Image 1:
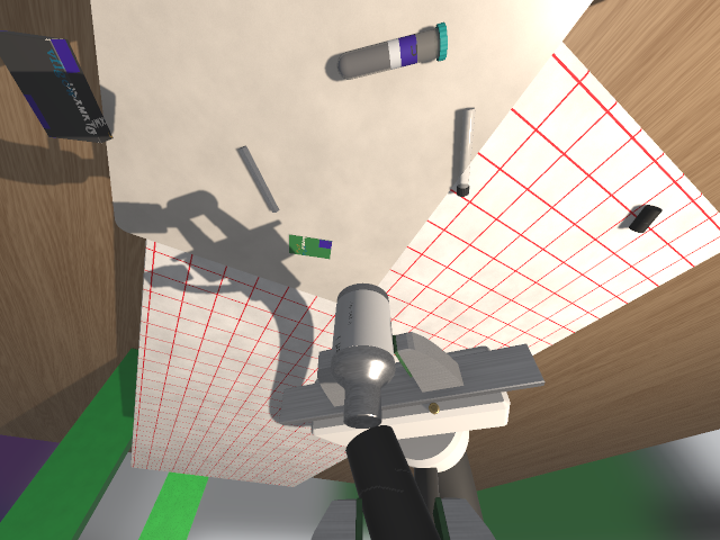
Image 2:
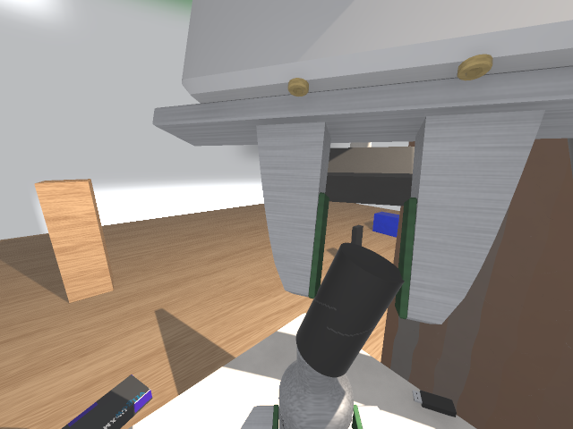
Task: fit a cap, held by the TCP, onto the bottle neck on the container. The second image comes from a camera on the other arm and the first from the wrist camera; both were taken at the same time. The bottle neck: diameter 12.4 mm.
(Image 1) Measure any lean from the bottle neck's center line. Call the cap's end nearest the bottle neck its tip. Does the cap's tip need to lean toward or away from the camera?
It needs to lean toward the camera.
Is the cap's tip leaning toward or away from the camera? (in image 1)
It's leaning away from the camera.
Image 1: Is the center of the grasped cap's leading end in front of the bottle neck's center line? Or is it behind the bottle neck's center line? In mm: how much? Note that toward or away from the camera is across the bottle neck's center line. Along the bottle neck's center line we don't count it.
3.4 mm behind
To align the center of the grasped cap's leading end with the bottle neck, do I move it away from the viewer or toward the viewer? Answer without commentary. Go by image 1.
toward
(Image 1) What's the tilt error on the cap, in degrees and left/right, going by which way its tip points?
21° left
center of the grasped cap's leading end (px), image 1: (369, 439)
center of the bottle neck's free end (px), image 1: (362, 422)
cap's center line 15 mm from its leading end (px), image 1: (389, 495)
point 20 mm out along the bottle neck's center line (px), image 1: (362, 504)
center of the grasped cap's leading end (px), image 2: (322, 347)
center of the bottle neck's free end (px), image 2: (317, 347)
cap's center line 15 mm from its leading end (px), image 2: (345, 306)
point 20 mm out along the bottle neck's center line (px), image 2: (319, 289)
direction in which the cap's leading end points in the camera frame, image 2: [-0.36, 0.89, 0.28]
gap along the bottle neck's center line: 4.0 mm
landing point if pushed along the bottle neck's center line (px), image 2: (321, 359)
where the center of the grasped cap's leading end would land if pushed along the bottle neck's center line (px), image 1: (369, 426)
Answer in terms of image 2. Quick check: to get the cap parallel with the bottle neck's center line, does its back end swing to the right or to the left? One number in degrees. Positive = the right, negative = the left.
-21
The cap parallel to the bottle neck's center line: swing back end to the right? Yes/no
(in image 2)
no
